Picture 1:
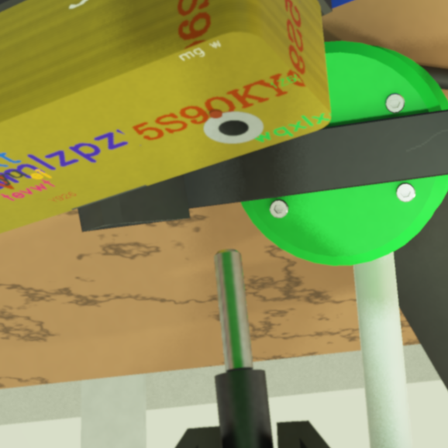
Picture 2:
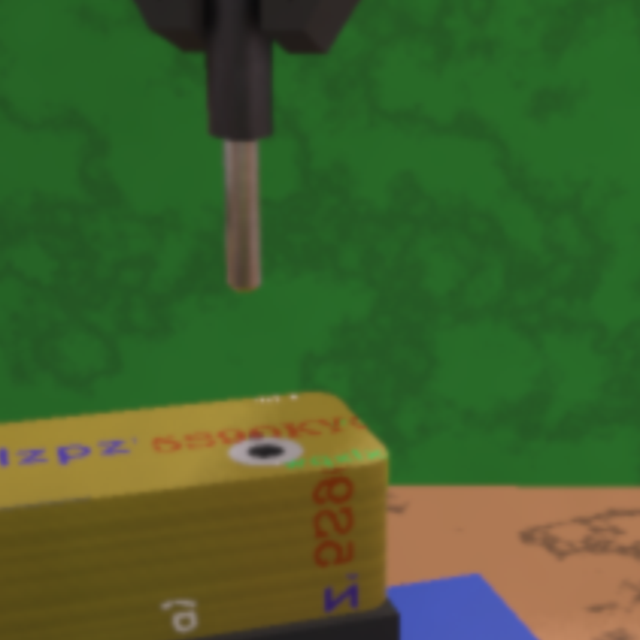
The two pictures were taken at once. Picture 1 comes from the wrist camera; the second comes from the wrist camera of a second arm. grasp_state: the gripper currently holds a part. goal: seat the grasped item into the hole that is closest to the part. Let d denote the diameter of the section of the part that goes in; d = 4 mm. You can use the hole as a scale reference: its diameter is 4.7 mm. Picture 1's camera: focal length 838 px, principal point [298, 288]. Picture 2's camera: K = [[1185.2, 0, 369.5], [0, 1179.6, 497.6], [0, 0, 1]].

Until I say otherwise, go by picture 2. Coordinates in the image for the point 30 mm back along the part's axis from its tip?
[238, 16]

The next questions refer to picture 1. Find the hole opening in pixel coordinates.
[233, 127]

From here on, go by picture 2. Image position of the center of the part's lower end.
[244, 287]

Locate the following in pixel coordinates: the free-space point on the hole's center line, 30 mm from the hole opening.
[256, 208]

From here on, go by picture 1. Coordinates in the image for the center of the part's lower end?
[227, 251]

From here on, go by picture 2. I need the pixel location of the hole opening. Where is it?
[265, 451]

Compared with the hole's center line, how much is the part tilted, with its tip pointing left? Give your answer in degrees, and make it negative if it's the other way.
1

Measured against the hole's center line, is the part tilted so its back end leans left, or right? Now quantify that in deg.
right, 1°

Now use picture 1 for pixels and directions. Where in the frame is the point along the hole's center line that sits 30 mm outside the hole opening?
[243, 311]

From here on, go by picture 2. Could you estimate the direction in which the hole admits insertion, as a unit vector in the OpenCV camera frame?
[0.00, 0.91, 0.41]

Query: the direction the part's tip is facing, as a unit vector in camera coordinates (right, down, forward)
[-0.03, 0.86, 0.51]

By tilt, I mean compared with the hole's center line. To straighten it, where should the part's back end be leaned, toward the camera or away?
It should be leaned away from the camera.

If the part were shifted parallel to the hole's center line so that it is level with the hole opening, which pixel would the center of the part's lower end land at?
[251, 450]

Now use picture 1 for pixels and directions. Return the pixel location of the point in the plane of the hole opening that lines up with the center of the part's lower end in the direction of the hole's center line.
[221, 127]

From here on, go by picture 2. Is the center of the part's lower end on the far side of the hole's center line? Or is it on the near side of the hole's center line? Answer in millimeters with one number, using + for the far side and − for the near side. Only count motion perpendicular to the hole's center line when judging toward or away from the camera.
1

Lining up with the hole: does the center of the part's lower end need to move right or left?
right

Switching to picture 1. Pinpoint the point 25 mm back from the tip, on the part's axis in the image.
[245, 423]
